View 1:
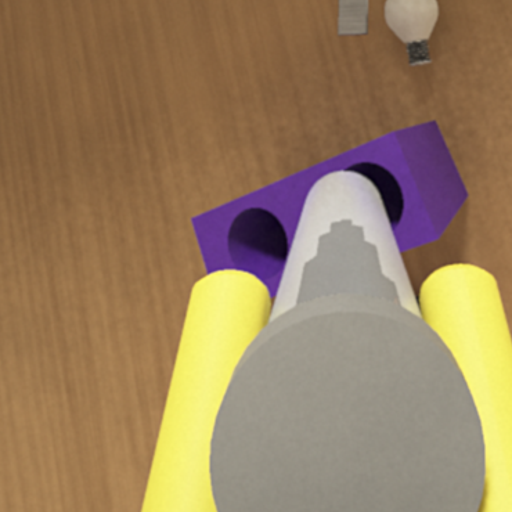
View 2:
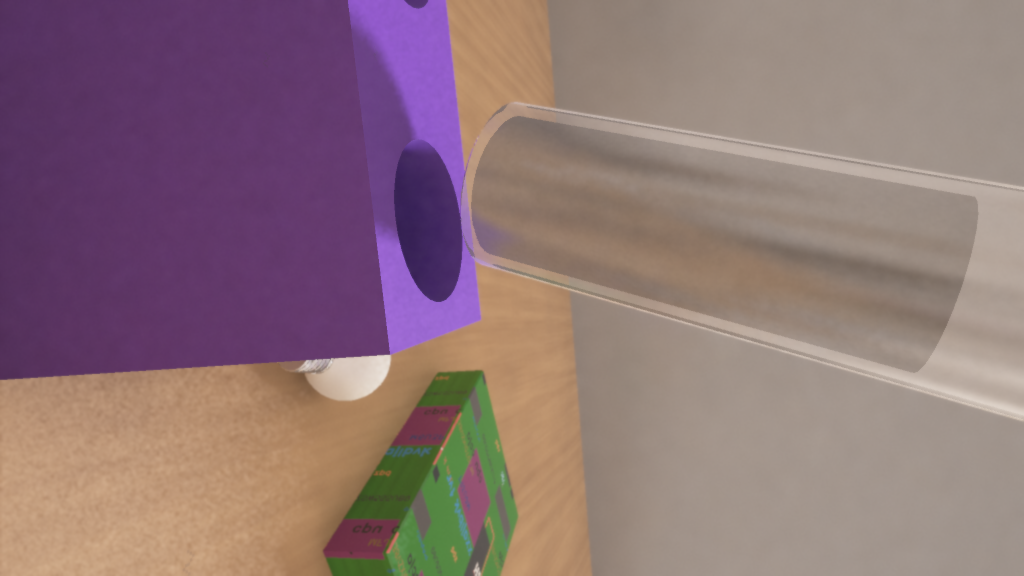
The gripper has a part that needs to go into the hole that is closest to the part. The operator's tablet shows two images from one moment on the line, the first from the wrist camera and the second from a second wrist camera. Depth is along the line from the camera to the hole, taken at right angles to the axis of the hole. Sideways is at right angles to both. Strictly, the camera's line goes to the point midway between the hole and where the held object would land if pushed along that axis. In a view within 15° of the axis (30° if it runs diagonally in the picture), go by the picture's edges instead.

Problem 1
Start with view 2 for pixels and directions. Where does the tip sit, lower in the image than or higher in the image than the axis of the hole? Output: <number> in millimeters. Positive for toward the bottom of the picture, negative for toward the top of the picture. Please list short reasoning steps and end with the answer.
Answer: Tip at (499, 185), hole at (432, 221)
Gap along the axis ≈ 12.6 mm
Pushed straight in, it lands at (430, 195)
Its miss has a component of 26.4 px toward the top of the picture
Scale that way ≈ 5.83 px/mm
Offset = 26.4 / 5.83 = 4.5 mm
So: -4.5
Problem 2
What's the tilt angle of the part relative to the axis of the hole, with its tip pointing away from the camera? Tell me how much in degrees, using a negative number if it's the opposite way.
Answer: +12
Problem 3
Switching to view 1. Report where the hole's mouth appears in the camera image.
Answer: (367, 200)
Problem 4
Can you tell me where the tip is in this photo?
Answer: (343, 210)
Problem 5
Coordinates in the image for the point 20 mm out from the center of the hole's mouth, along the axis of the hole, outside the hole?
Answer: (348, 212)
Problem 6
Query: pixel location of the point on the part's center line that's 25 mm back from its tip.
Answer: (344, 230)
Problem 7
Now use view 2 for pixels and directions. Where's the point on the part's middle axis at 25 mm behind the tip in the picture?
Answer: (642, 217)
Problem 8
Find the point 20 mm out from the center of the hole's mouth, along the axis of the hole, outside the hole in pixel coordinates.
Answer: (544, 207)
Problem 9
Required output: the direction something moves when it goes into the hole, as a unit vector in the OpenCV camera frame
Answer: [-0.96, 0.09, 0.28]
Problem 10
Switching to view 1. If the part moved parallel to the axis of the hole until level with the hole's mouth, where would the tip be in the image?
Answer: (356, 202)
